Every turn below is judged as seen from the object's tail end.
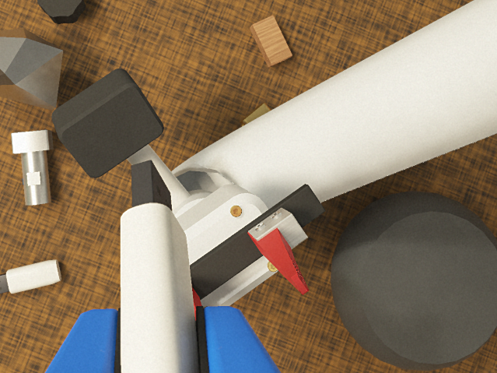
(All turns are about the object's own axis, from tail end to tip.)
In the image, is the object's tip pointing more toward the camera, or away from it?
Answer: Away
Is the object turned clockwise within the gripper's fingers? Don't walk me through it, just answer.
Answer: No
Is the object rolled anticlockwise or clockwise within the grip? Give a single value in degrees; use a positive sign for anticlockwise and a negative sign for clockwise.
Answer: 20
